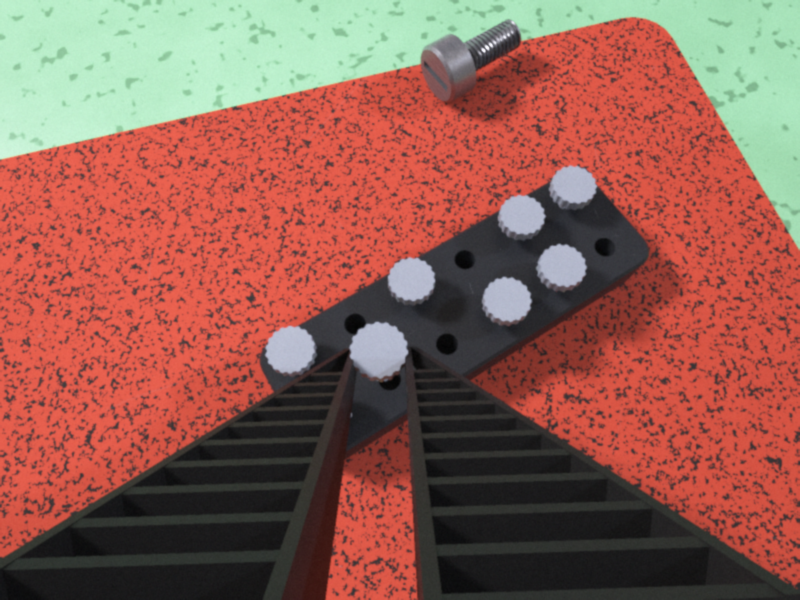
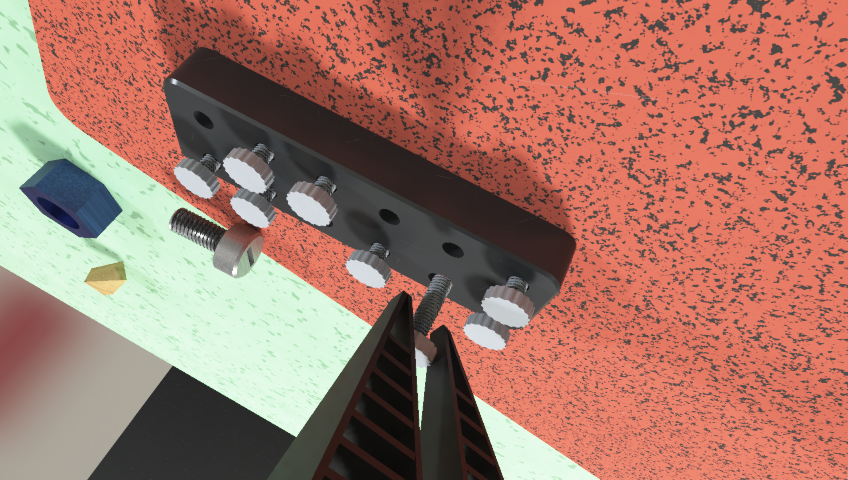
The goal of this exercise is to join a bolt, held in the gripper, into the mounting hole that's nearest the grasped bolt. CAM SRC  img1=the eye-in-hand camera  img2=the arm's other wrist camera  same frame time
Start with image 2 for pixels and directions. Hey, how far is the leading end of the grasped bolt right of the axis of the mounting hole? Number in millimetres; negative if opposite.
1.6
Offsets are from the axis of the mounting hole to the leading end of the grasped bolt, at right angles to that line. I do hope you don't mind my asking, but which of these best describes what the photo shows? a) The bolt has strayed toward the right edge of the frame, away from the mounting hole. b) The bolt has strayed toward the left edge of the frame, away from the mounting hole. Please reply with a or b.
a
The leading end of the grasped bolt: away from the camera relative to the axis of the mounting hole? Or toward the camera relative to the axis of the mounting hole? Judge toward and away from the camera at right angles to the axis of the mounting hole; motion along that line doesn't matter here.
away
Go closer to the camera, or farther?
Closer.
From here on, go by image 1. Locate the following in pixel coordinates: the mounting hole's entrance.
(389, 379)
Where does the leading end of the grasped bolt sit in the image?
(382, 372)
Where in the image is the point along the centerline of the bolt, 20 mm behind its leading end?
(379, 353)
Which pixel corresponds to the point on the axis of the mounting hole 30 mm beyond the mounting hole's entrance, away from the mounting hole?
(386, 353)
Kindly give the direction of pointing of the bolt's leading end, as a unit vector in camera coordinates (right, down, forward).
[0.01, 0.35, 0.94]
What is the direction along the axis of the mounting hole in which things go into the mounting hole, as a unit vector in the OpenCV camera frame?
[0.01, 0.35, 0.94]
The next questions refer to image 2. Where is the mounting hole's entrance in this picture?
(452, 250)
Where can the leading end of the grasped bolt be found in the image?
(443, 280)
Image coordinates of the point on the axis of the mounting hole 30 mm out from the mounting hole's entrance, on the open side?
(407, 336)
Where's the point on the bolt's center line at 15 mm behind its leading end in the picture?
(420, 324)
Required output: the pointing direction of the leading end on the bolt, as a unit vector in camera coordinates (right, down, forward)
[0.43, -0.75, 0.50]
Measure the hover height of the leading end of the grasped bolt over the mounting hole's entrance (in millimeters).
9.7 mm
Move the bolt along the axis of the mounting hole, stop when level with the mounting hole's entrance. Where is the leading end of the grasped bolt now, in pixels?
(457, 254)
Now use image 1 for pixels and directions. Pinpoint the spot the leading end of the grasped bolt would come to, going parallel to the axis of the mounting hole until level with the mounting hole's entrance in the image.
(383, 379)
